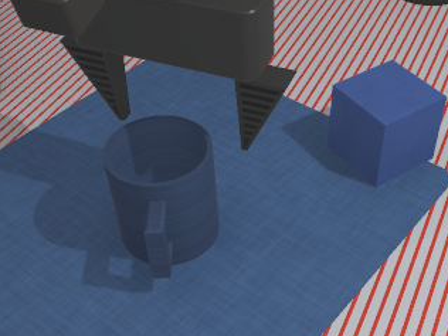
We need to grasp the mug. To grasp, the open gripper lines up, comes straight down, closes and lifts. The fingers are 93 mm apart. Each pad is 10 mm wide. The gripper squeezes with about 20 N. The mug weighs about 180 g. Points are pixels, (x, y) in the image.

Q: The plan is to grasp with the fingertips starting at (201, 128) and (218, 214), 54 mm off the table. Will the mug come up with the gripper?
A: No.
